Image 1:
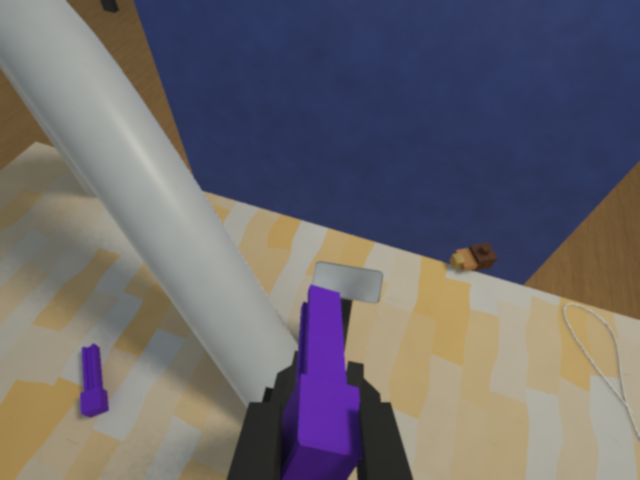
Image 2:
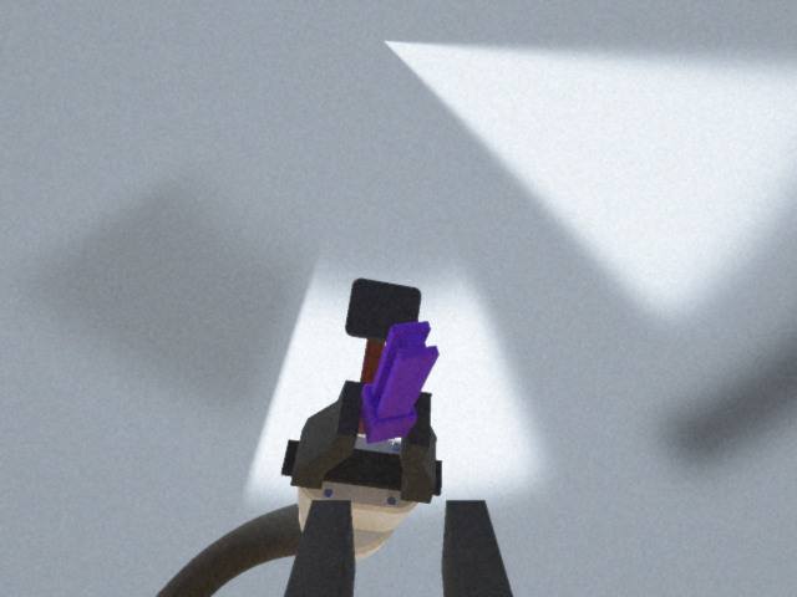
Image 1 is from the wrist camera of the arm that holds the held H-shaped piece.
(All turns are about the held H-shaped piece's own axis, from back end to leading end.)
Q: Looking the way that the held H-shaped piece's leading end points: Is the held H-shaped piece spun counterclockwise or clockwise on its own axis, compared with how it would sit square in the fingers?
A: clockwise

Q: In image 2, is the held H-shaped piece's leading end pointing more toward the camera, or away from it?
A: toward

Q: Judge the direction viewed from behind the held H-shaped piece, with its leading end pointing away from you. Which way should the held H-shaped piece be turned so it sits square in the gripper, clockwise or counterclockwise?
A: counterclockwise

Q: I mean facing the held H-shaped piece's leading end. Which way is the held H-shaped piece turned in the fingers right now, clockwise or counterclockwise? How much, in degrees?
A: 19.4° counterclockwise

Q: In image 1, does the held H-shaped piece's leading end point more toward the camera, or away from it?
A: away
